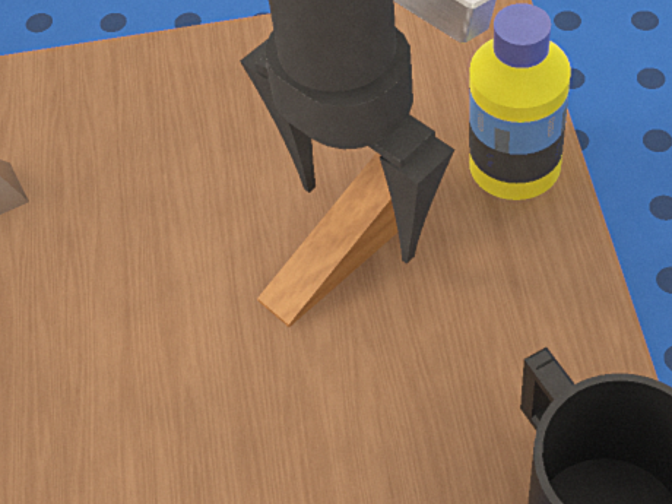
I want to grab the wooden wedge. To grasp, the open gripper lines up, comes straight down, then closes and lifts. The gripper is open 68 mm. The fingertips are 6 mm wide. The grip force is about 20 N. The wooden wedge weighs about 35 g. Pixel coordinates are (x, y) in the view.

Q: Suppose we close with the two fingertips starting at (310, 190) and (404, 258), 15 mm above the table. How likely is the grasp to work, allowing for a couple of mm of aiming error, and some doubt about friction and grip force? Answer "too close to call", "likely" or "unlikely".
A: likely
